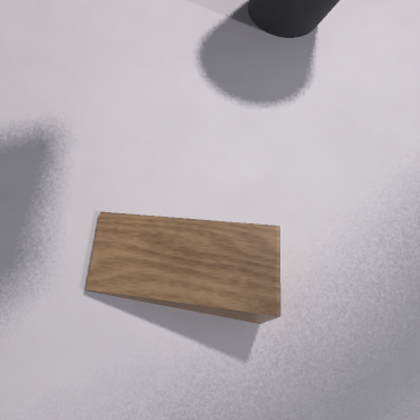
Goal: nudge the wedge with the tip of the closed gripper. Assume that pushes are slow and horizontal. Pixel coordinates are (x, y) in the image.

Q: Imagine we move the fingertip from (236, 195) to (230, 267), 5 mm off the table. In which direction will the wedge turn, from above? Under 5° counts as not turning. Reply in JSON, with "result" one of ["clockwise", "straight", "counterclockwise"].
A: {"result": "clockwise"}

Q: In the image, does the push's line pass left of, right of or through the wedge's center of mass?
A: Right of it

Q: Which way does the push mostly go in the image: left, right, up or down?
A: down
